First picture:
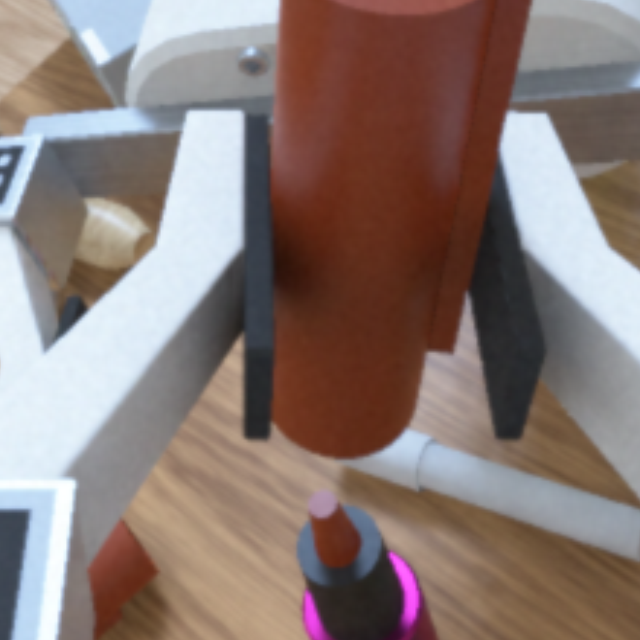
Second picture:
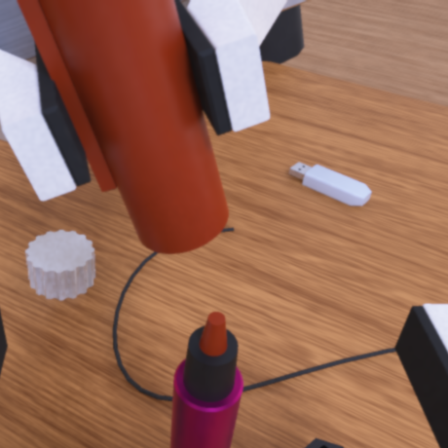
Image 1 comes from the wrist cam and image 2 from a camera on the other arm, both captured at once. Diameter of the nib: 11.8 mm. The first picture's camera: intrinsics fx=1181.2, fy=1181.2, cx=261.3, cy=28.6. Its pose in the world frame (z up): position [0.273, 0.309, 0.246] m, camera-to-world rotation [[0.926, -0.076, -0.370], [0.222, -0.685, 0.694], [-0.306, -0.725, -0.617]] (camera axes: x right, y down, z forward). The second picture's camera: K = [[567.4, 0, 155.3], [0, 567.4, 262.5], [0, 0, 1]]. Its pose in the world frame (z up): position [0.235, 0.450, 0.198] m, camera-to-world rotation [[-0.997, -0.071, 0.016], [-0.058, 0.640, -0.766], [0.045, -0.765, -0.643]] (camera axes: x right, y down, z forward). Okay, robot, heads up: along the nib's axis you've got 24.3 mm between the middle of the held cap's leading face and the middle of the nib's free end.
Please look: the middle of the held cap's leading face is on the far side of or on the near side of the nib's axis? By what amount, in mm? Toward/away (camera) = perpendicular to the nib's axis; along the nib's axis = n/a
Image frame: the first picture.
5 mm to the near side
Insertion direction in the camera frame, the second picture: [-0.01, 0.70, 0.71]
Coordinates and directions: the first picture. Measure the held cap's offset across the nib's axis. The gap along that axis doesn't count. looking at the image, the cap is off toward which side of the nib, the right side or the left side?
the right side
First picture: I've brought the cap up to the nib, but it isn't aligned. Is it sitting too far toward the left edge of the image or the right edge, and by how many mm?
The right edge, 6 mm
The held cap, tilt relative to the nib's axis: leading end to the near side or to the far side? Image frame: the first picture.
Far side
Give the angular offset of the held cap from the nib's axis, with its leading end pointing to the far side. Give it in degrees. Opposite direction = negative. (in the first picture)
9
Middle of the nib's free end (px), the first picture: (322, 503)
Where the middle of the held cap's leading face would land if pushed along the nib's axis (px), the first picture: (384, 519)
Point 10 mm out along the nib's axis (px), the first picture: (302, 454)
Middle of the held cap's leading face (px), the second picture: (182, 221)
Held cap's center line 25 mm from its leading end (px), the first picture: (358, 232)
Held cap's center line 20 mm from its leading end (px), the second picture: (149, 122)
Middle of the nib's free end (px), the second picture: (216, 318)
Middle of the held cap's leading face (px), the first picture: (339, 389)
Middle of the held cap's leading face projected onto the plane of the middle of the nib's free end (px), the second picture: (178, 311)
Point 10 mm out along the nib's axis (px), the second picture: (221, 284)
